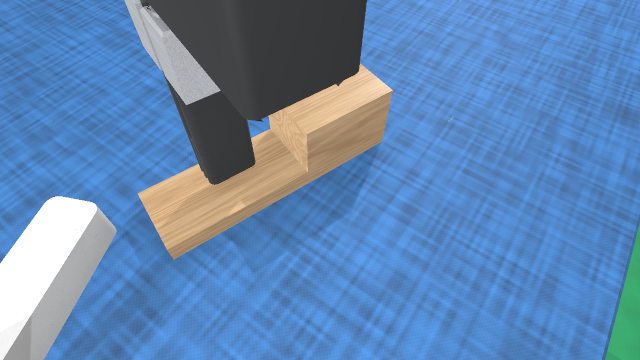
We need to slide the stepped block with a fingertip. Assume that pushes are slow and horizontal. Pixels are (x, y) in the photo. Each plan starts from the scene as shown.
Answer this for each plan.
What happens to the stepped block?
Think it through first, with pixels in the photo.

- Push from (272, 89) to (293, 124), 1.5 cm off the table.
Center of mass: (301, 136)
The line of the push goes through the center of mass.
That leaves almost no lever to turn it.
Answer: It slides along with almost no turn.

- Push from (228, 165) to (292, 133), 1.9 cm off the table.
Center of mass: (301, 136)
Looking along the push, its line passes 0.1 cm left of the center of mass.
That leaves almost no lever to turn it.
Answer: It slides along with almost no turn.

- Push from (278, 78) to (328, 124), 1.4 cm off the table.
Center of mass: (301, 136)
Looking along the push, its line passes 1.7 cm left of the center of mass.
Pushing on the left turns it clockwise.
Answer: It slides, and turns clockwise by about 20° (seen from above).

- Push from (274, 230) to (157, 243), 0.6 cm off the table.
Center of mass: (301, 136)
Looking along the push, its line passes 4.9 cm left of the center of mass.
Pushing on the left turns it clockwise.
Answer: It slides, and turns clockwise by about 10° (seen from above).

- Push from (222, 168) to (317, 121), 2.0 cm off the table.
Center of mass: (301, 136)
The line of the push goes through the center of mass.
That leaves almost no lever to turn it.
Answer: It slides along with almost no turn.

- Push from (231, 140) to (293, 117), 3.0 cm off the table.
Center of mass: (301, 136)
The line of the push goes through the center of mass.
That leaves almost no lever to turn it.
Answer: It slides along with almost no turn.

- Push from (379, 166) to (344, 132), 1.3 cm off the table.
Center of mass: (301, 136)
Looking along the push, its line passes 2.1 cm right of the center of mass.
Pushing on the right turns it counterclockwise.
Answer: It slides, and turns counterclockwise by about 10° (seen from above).

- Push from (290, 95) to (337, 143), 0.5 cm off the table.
Center of mass: (301, 136)
Looking along the push, its line passes 1.8 cm left of the center of mass.
Pushing on the left turns it clockwise.
Answer: It slides, and turns clockwise by about 25° (seen from above).
